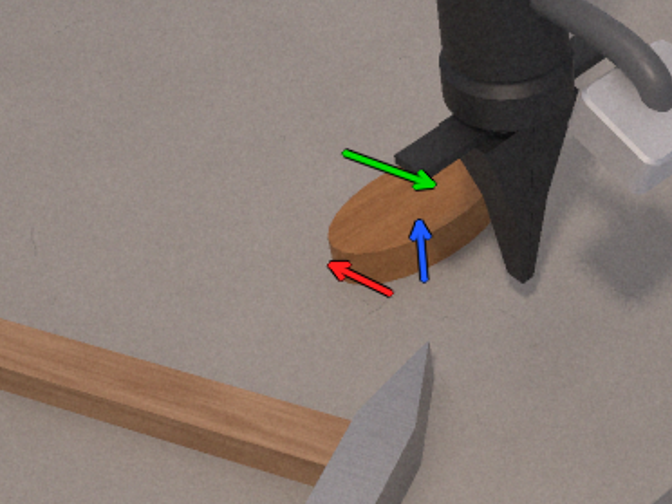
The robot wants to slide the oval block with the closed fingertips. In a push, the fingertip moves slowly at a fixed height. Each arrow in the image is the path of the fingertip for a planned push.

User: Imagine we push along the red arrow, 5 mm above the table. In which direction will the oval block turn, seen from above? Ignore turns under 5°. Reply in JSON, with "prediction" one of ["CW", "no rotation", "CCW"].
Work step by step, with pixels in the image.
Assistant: The push goes from (389, 293) to (331, 264).
In the image, it goes mostly left.
The center of mass is at (418, 213). Projected to the push's height, it's at (419, 222).
The push's line passes below the center of mass.
Pushing left, below the center of mass, turns it clockwise.
Answer: {"prediction": "CW"}
